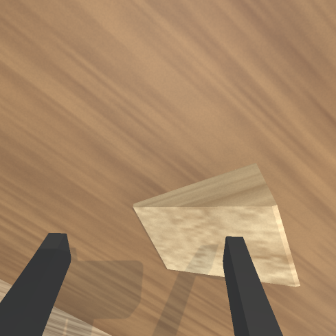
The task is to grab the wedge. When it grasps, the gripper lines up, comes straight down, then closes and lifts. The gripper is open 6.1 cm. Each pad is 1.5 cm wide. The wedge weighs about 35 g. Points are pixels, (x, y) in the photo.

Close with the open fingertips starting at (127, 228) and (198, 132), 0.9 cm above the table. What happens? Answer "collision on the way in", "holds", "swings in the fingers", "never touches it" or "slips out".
slips out
